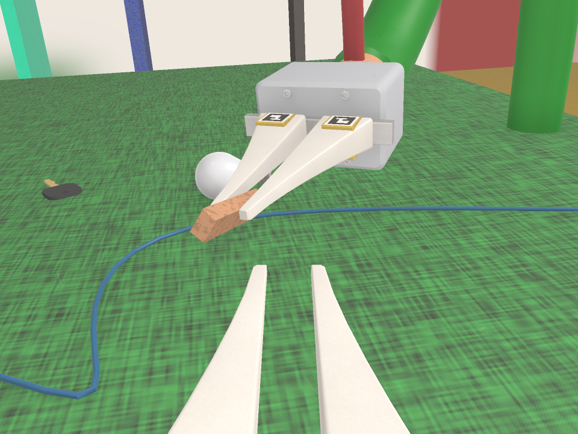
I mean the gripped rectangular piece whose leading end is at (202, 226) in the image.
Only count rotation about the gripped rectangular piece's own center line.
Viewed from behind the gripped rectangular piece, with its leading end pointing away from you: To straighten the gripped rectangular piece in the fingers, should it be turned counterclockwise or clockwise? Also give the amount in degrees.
31.2° clockwise
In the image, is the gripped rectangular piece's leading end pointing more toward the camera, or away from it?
toward
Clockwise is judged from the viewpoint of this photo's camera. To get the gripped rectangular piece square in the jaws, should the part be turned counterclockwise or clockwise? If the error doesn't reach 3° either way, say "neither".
counterclockwise
